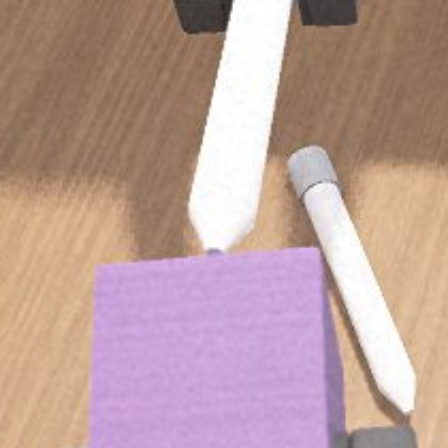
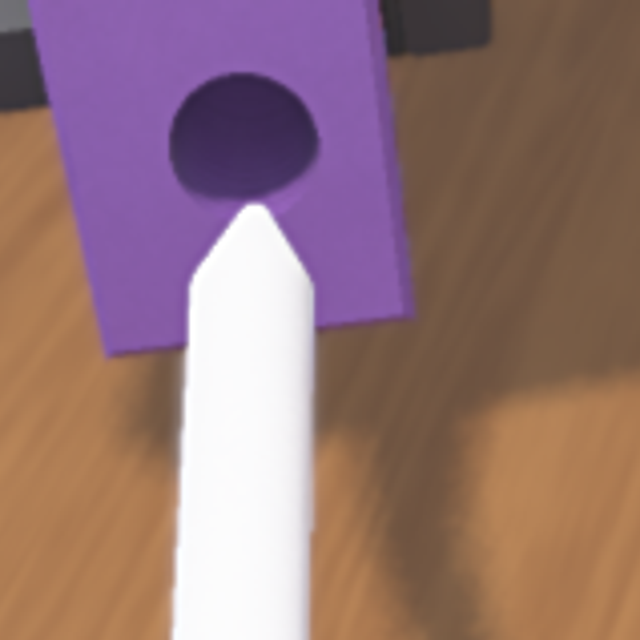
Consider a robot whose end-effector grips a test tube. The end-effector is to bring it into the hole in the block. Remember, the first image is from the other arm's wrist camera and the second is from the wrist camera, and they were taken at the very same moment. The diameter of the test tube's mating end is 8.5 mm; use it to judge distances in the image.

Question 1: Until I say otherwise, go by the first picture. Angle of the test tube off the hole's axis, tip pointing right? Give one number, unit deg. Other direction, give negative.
-7

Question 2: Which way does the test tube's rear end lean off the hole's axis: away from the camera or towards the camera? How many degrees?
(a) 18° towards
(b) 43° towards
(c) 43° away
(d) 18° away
d

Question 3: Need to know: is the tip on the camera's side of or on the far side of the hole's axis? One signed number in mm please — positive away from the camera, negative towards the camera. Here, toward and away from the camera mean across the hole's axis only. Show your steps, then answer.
The first picture: tip at [214, 253], hole at [217, 312]
The second picture: tip at [255, 217], hole at [244, 148]
Let g be the gap along the axis, d the offset away from the first picture's camera, and s the offset to the right in the first picture
s ≈ -0.4 mm
In the first picture it looks 7.1 mm out along the axis: 0.87 g - 0.5 d = 7.1
In the second picture it looks 4.5 mm out along the axis: 0.37 g + 0.87 d + 0.33 s = 4.5
Solving: g = 9.0 mm, d = 1.5 mm
So: 1.5

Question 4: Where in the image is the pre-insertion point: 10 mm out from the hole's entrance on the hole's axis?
[217, 239]

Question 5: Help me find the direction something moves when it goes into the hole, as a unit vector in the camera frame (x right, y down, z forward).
[0.03, 0.93, -0.36]

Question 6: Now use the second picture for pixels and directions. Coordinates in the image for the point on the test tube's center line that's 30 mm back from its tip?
[244, 546]

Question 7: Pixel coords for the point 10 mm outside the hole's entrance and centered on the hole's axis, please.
[243, 204]

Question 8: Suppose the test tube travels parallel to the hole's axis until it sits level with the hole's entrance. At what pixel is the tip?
[255, 166]

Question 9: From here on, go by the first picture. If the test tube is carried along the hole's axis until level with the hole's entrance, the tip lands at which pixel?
[214, 318]

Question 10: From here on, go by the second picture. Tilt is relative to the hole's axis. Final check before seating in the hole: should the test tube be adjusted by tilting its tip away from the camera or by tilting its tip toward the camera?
It should be adjusted by tilting its tip 19° away from the camera.

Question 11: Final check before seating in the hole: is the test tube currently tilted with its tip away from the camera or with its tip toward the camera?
It is tilted with its tip 19° toward the camera.
